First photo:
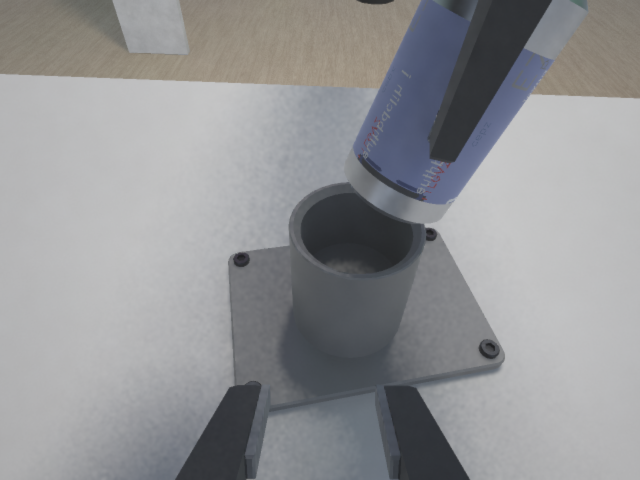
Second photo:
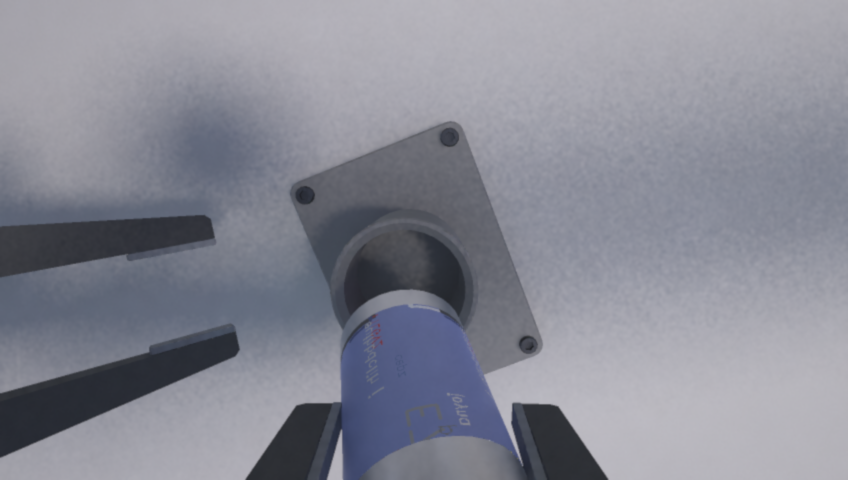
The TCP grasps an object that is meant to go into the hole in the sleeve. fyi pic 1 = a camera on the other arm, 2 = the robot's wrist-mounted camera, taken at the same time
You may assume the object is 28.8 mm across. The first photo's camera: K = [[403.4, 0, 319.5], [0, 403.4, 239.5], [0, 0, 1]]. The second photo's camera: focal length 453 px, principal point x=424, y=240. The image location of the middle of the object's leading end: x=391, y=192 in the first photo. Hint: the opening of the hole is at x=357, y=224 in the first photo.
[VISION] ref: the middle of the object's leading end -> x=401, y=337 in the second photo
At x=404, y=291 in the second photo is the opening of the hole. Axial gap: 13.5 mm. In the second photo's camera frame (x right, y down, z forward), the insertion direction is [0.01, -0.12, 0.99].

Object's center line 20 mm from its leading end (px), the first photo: x=431, y=124
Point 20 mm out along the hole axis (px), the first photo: x=364, y=168
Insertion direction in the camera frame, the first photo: [-0.02, 0.68, 0.73]
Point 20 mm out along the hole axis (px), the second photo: x=399, y=313
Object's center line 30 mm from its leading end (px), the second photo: x=423, y=439
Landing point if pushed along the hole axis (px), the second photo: x=404, y=320
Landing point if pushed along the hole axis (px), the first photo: x=384, y=228
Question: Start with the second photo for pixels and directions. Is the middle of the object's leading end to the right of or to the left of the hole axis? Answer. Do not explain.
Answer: Right
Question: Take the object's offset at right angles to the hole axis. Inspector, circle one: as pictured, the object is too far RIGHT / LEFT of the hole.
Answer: Right
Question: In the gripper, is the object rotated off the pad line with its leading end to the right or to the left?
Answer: Left
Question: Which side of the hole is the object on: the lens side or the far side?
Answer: the far side
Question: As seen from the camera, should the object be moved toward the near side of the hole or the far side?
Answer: near
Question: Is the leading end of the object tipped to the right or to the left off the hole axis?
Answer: Left
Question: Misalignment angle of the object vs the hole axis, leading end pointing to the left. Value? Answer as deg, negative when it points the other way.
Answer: 13.8
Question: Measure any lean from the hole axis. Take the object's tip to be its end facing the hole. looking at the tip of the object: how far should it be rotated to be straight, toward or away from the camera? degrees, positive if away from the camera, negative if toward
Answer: +16.3°
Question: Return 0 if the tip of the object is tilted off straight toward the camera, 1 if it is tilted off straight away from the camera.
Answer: 0
